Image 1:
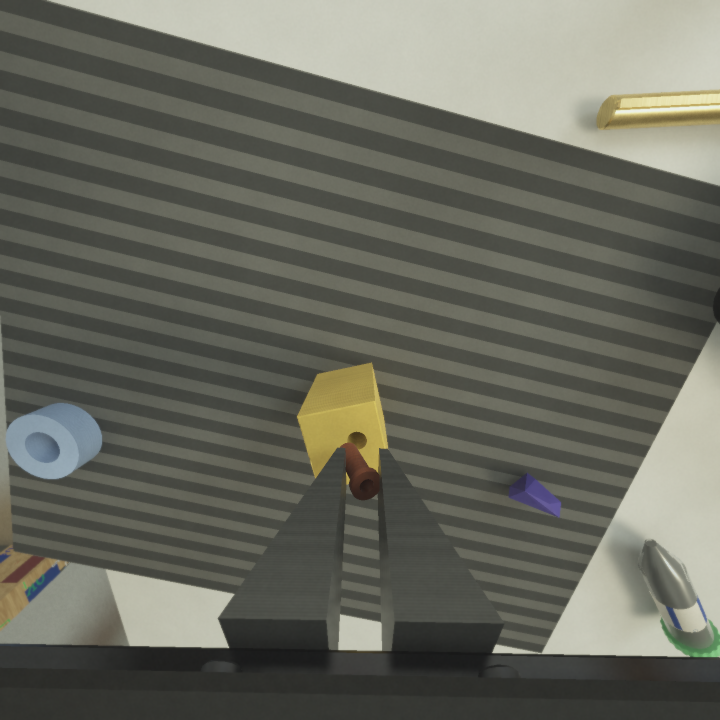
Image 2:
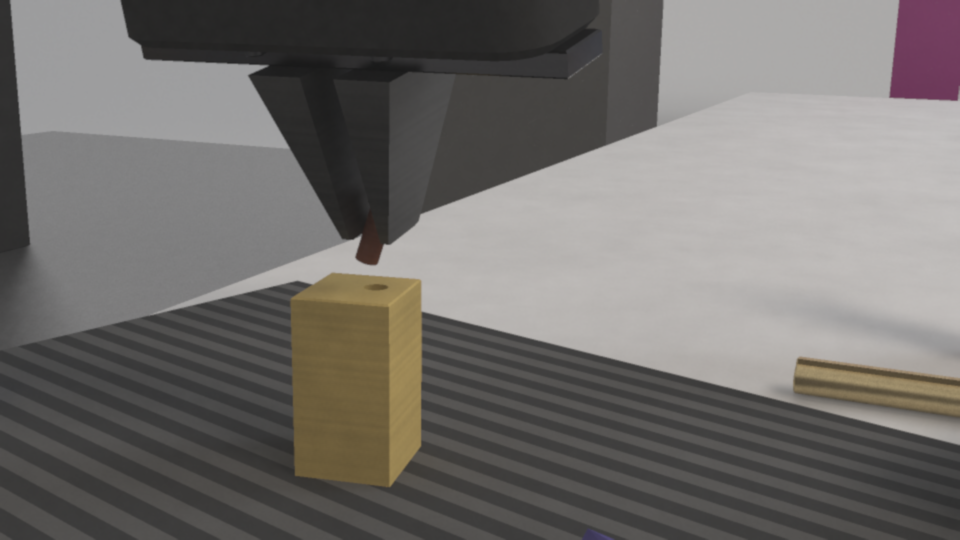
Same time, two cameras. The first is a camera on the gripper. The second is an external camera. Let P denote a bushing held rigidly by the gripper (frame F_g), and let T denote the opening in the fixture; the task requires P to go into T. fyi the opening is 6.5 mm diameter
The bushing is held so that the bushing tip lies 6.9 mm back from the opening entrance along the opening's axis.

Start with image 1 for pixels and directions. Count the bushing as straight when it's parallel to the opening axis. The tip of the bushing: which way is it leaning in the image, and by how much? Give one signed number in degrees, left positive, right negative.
19°
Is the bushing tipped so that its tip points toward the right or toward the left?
Its tip points toward the left.
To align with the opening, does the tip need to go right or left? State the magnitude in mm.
right, 2.8 mm
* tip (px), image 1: [347, 451]
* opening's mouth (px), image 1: [356, 440]
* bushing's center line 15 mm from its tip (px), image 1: [363, 479]
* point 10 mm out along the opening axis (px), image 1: [356, 457]
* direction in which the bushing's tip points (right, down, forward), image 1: [-0.31, -0.24, 0.92]
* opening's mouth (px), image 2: [376, 287]
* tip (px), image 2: [366, 259]
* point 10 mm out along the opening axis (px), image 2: [375, 249]
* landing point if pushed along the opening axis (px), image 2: [366, 285]
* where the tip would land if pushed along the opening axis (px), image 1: [348, 440]
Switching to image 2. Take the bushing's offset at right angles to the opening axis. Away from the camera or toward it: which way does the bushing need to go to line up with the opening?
toward
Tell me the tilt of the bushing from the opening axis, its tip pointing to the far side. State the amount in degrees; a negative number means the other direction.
+10
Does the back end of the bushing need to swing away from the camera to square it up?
Yes
